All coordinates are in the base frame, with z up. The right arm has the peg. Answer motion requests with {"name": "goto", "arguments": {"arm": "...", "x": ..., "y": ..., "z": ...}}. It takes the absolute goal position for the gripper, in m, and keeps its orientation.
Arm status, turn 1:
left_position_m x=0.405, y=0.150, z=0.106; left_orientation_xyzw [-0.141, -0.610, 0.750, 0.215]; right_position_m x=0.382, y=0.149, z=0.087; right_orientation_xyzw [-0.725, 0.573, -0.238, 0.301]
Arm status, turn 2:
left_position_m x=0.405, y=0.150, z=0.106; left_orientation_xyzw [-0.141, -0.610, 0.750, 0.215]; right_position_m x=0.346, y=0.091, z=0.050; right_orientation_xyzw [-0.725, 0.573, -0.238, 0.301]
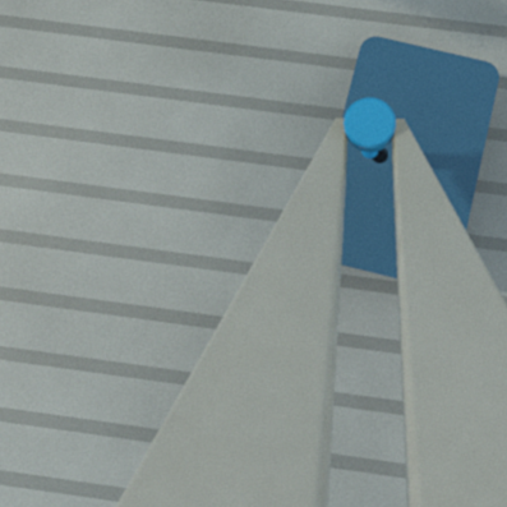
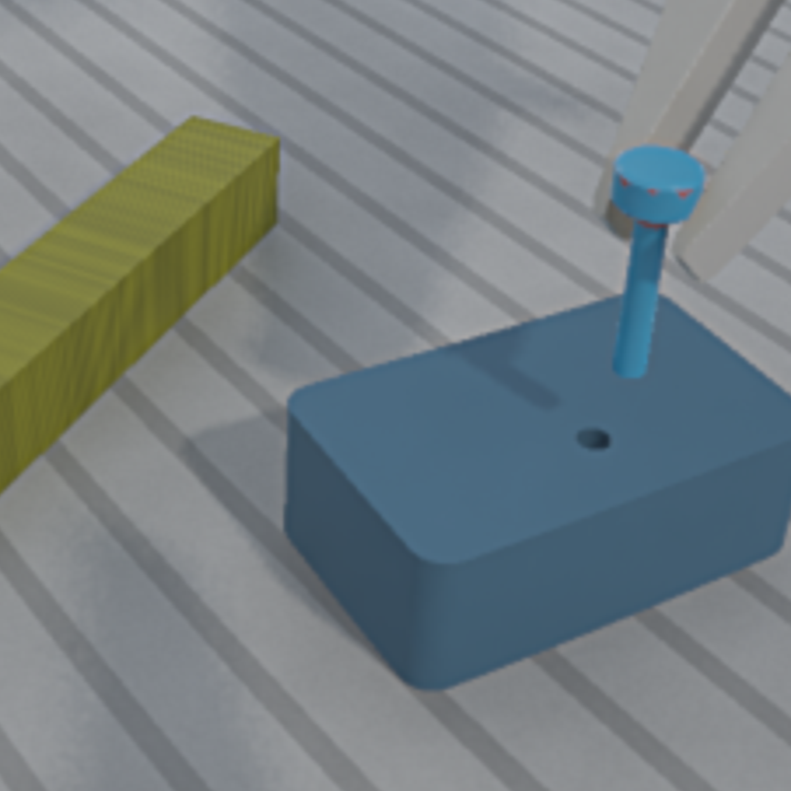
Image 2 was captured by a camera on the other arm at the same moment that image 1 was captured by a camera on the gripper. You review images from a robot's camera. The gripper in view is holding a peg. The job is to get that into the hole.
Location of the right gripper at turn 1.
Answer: x=0.382, y=0.149, z=0.087
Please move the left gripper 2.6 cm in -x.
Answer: {"name": "goto", "arguments": {"arm": "left", "x": 0.379, "y": 0.150, "z": 0.106}}
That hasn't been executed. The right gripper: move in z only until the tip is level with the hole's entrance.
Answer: {"name": "goto", "arguments": {"arm": "right", "x": 0.346, "y": 0.091, "z": 0.038}}
